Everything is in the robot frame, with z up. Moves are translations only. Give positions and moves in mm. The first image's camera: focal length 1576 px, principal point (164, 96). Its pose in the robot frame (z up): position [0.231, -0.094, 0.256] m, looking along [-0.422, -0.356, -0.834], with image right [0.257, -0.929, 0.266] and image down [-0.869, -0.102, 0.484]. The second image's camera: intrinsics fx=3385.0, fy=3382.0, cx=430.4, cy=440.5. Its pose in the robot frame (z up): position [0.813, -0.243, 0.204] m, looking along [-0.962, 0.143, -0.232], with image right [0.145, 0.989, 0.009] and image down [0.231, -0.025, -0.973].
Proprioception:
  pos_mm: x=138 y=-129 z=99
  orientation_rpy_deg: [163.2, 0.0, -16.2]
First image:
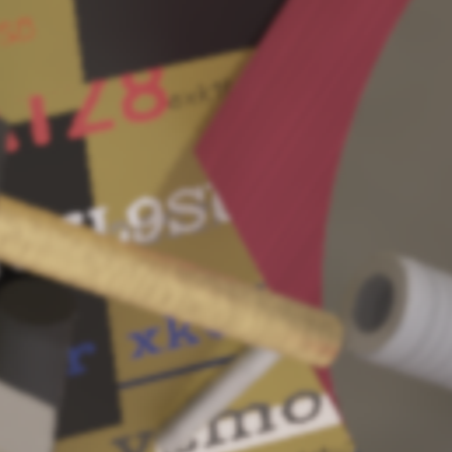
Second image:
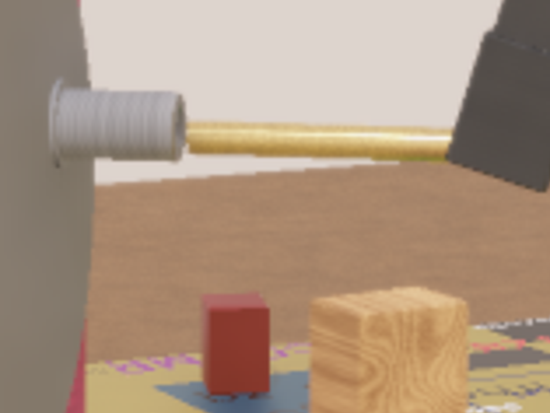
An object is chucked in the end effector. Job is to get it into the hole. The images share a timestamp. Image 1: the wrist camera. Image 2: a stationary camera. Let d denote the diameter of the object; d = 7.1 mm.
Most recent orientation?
[163.2, 0.0, -16.2]
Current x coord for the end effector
138
